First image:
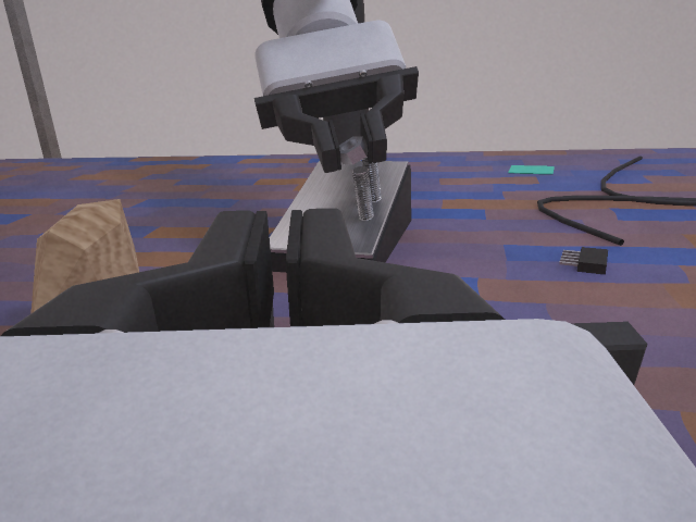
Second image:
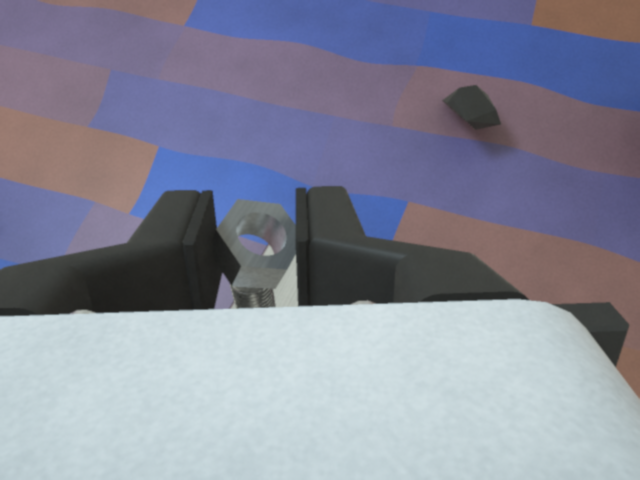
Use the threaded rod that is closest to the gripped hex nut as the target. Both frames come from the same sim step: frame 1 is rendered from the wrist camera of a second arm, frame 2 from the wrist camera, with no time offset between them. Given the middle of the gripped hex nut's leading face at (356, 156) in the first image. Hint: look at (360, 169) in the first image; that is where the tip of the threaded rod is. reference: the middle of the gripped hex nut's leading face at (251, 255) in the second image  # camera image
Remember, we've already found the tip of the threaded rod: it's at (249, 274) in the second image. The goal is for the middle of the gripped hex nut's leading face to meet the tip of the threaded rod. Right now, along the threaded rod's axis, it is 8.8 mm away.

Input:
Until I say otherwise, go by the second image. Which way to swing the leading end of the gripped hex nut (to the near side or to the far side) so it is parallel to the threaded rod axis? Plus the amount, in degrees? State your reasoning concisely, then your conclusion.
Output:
Leading end at (251, 255)
10 mm back along its center line: (263, 229)
If it were straight, that would be at (246, 226)
The difference has a component of 3.7 px to the near side
At about 3.99 px/mm, that's 3.7 / 3.99 = 0.9 mm
Its back end leans asin(0.9 / 10) = 5° that way, so its leading end points to the far side
So: Near side, 5°
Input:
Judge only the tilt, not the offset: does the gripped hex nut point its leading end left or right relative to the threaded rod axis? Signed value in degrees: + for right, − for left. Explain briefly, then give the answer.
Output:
Leading end at (251, 255)
10 mm back along its center line: (263, 229)
If it were straight, that would be at (246, 226)
The difference has a component of 16.8 px right
At about 5.06 px/mm, that's 16.8 / 5.06 = 3.3 mm
Its back end leans asin(3.3 / 10) = 19° that way, so its leading end points left
So: -19
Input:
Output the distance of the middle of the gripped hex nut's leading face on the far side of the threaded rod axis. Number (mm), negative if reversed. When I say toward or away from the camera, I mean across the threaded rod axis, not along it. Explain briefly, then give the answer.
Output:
The second image: leading end at (251, 255), threaded rod at (249, 274)
The first image: leading end at (356, 156), threaded rod at (360, 169)
Let g be the gap along the axis, d the offset away from the second image's camera, and s the offset to the right in the second image
s ≈ 1.0 mm
In the second image it looks 4.0 mm out along the axis: 0.54 g + 0.84 d - 0.01 s = 4.0
In the first image it looks 8.1 mm out along the axis: 0.89 g - 0.43 d - 0.15 s = 8.1
Solving: g = 8.8 mm, d = -0.9 mm
So: -0.9
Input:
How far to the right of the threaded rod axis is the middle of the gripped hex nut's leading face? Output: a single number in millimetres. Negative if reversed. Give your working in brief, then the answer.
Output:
Leading end at (251, 255), threaded rod at (249, 274)
Gap along the axis ≈ 8.8 mm
Pushed straight on, it lands at (255, 276)
Its miss has a component of 4.6 px right
Scale that way ≈ 4.44 px/mm
Offset = 4.6 / 4.44 = 1.0 mm
So: +1.0
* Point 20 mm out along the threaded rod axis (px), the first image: (356, 139)
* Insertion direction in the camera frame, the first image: [0.13, 0.79, 0.59]
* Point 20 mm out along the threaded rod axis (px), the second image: (239, 220)
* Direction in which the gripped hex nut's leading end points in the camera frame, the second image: [-0.35, 0.53, 0.77]
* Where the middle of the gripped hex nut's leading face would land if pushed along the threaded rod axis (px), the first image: (358, 169)
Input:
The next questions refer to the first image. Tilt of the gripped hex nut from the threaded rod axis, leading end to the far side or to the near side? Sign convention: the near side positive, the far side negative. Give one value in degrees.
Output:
-1
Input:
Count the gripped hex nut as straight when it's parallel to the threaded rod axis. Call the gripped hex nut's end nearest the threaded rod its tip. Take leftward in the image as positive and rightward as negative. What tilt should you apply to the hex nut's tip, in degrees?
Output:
20°
